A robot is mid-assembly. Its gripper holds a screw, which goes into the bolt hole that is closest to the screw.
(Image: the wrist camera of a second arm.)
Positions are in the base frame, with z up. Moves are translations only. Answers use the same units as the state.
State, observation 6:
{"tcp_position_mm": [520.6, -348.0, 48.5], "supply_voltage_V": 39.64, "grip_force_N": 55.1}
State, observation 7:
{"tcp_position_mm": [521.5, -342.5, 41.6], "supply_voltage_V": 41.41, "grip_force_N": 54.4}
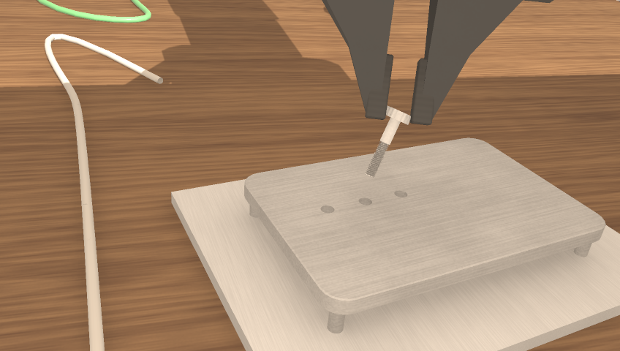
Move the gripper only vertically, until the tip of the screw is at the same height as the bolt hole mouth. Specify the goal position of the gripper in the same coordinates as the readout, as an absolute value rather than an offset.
[521.5, -342.5, 30.9]
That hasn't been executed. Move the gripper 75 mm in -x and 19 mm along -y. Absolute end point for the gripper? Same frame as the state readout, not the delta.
[446.5, -361.5, 41.6]
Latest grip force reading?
54.4 N
